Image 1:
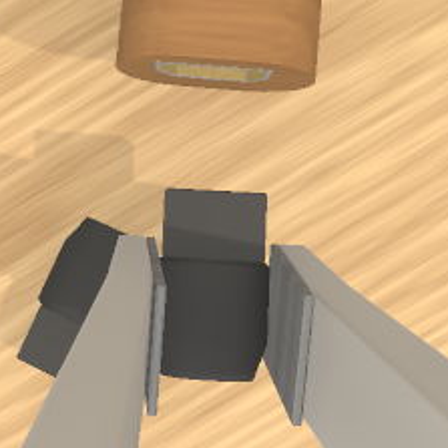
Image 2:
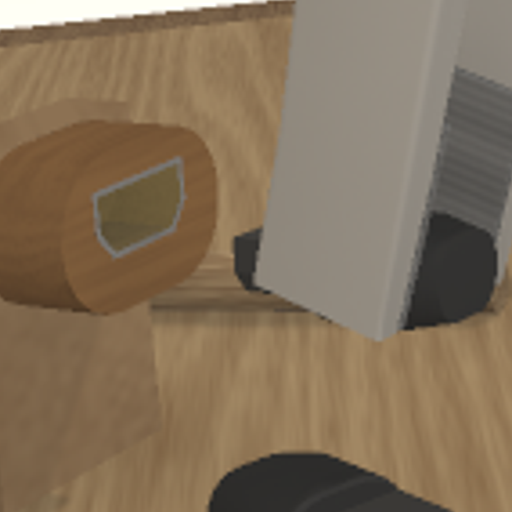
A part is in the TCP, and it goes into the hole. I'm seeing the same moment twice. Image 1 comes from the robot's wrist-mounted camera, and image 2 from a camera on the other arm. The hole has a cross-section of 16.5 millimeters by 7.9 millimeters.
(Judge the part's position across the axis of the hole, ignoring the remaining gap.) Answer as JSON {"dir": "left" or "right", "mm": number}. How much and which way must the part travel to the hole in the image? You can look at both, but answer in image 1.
{"dir": "left", "mm": 2}
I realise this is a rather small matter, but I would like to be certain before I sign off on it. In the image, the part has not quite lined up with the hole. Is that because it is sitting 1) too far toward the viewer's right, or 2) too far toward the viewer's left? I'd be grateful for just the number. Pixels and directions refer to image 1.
1
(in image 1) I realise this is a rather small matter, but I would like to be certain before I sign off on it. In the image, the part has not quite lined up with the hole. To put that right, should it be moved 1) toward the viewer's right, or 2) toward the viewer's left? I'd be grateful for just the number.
2
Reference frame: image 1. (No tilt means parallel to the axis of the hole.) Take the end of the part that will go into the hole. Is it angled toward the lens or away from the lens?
Toward the lens
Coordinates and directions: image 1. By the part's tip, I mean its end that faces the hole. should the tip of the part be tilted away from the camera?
yes
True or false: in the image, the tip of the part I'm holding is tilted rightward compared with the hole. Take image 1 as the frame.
False
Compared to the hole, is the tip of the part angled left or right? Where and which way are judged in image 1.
Left.
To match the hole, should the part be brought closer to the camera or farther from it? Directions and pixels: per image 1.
Closer
